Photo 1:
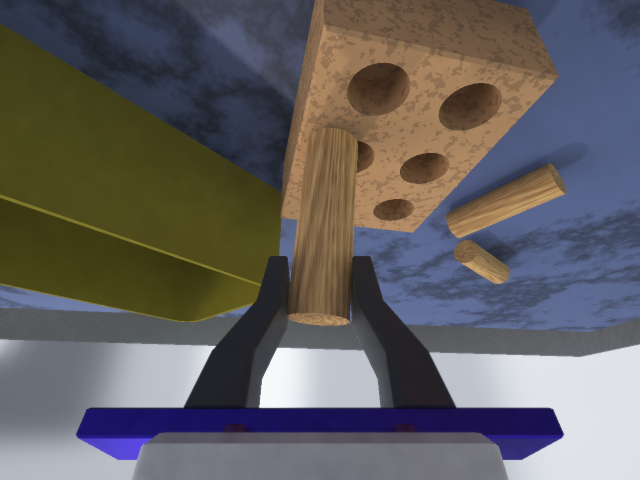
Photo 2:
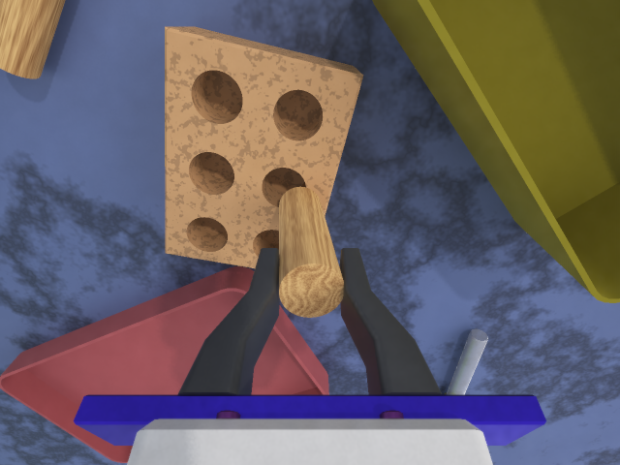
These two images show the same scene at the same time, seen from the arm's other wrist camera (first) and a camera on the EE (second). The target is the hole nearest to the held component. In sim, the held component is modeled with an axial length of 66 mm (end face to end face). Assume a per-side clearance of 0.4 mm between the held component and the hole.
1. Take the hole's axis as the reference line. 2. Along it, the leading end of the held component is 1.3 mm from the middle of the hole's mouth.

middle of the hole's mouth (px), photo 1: x=349, y=158
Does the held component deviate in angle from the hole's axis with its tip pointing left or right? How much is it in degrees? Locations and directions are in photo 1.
5° right
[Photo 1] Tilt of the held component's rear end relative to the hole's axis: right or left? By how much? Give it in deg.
5° left
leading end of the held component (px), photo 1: x=332, y=145
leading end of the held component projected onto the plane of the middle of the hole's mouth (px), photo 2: x=300, y=205
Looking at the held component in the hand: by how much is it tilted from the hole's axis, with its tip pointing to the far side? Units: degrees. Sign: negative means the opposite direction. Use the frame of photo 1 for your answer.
-4
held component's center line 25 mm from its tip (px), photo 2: x=303, y=230
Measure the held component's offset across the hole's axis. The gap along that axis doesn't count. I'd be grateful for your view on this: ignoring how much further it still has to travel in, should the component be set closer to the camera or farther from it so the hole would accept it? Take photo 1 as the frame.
farther
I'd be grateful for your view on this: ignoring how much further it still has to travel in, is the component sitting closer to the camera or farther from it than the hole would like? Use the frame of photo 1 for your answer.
closer
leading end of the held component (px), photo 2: x=300, y=206
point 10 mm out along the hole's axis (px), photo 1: x=350, y=177
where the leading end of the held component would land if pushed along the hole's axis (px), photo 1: x=332, y=143
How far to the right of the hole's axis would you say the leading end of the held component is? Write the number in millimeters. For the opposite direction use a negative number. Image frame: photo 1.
-6.5
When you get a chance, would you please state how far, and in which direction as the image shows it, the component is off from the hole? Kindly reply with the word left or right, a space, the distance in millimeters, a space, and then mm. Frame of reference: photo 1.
left 6.5 mm
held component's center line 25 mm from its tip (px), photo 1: x=327, y=202
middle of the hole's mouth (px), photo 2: x=284, y=188
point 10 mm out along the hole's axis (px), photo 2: x=282, y=198
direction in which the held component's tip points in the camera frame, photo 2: [-0.08, -0.45, 0.89]
